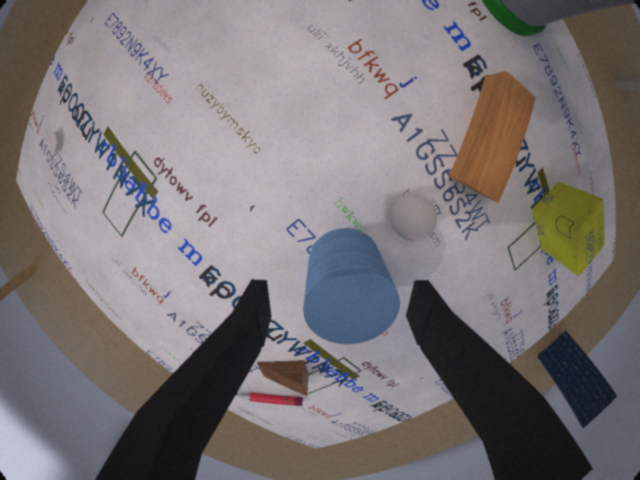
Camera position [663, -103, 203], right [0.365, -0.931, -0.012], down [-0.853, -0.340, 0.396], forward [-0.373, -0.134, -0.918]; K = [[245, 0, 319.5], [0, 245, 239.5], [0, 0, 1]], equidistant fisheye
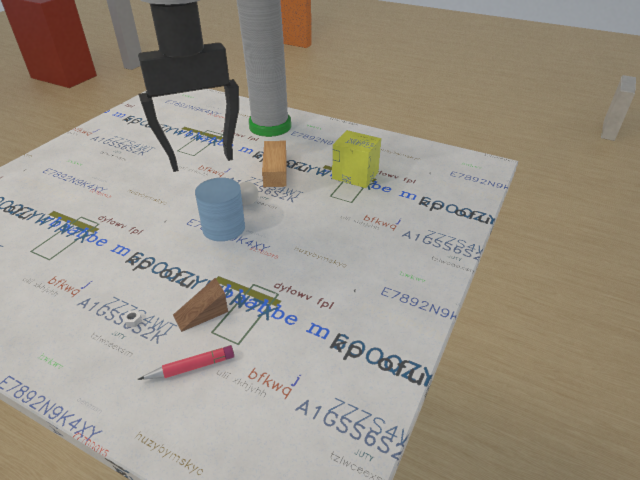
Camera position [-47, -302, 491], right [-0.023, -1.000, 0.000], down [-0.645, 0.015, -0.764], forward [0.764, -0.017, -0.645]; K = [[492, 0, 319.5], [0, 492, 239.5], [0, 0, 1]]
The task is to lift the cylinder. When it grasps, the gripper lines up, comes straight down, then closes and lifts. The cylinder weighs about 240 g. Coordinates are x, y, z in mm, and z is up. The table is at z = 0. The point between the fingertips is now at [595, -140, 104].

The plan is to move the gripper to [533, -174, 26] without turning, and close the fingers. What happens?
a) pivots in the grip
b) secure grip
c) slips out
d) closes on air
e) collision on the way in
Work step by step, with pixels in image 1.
Open fingertips: [303, 308] and [380, 308]
Their height above the table: 26 mm
Way in: clear.
The fingers overlap it by 47 mm from their tips.
They meet a corner or a slope.
That's too steep for friction to hold.
Answer: c

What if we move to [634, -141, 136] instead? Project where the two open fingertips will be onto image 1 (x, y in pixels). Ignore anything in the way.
[285, 270] and [484, 268]

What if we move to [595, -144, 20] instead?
[294, 237] and [382, 238]
